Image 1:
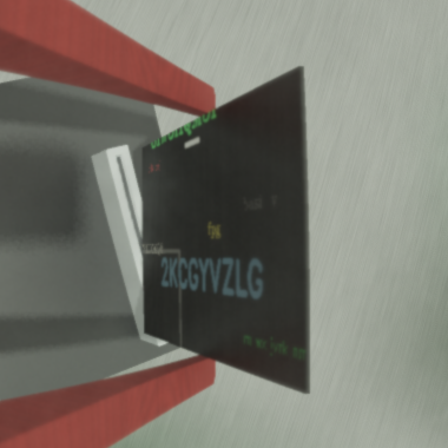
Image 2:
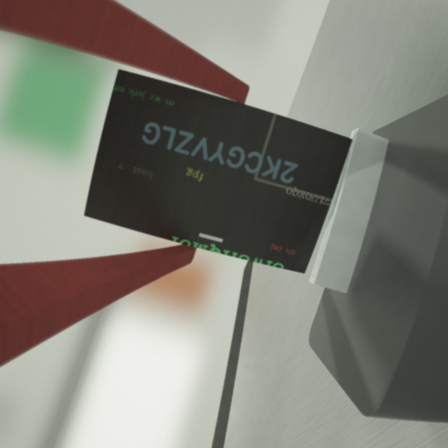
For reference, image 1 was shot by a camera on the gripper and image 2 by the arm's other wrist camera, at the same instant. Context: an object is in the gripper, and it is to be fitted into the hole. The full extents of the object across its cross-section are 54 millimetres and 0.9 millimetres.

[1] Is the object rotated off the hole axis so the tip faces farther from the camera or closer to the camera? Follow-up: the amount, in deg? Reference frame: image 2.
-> Farther, 5.5°
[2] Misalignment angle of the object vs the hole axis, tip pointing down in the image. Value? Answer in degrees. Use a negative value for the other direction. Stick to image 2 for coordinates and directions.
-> -2.0
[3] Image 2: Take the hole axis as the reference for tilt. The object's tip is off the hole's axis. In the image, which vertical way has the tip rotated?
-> Up
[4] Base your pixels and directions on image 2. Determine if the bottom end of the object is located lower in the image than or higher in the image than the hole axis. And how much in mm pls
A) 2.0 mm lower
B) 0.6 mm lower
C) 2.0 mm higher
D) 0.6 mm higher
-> A
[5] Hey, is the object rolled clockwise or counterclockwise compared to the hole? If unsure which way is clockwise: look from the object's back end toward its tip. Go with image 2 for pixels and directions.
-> Clockwise
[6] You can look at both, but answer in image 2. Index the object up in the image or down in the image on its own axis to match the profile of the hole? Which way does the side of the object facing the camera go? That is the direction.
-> Up
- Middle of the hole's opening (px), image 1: (142, 246)
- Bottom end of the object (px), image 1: (143, 240)
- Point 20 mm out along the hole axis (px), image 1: (172, 247)
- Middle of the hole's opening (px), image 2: (335, 205)
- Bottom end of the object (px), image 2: (329, 208)
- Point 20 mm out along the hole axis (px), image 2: (284, 188)
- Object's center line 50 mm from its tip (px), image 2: (197, 172)
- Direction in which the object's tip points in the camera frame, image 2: [0.96, 0.27, 0.11]
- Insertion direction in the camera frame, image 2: [0.95, 0.30, 0.01]
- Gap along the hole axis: 1.9 mm
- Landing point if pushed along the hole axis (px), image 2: (333, 210)
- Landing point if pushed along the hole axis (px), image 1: (140, 240)
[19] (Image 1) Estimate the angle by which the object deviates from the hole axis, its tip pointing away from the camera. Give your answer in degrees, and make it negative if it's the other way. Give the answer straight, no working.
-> 5.7
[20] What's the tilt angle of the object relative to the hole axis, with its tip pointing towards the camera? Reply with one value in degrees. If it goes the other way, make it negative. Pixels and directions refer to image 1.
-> -5.7
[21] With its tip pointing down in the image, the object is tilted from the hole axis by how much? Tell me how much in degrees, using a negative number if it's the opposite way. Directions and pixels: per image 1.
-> 1.0
